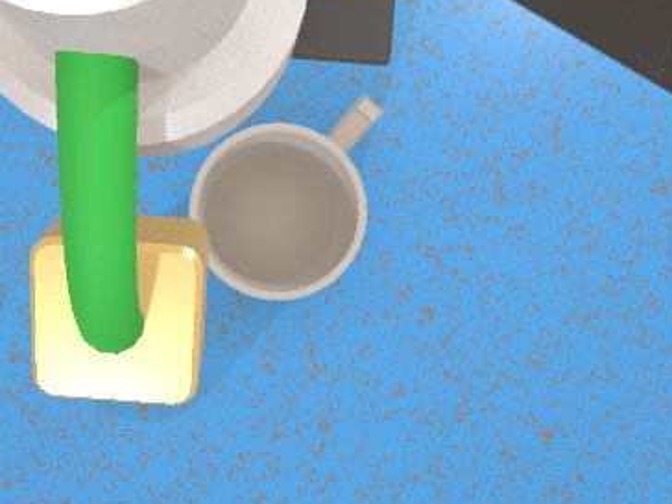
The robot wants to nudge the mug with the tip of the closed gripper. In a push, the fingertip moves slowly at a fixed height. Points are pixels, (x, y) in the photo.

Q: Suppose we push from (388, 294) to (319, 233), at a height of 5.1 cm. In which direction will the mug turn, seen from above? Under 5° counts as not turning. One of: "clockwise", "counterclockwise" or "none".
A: none
